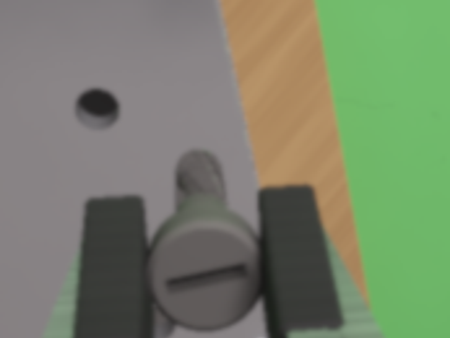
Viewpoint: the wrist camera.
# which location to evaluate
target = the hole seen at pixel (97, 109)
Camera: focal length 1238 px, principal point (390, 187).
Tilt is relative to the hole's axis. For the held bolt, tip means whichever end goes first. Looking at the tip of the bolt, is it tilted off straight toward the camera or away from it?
Away

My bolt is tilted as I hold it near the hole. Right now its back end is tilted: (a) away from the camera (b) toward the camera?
b

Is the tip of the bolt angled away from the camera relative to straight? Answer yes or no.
yes

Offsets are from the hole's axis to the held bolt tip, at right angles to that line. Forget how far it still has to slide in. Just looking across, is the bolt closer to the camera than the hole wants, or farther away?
closer

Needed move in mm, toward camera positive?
-4.7 mm

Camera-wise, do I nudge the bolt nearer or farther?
farther

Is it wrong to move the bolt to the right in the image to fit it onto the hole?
Yes
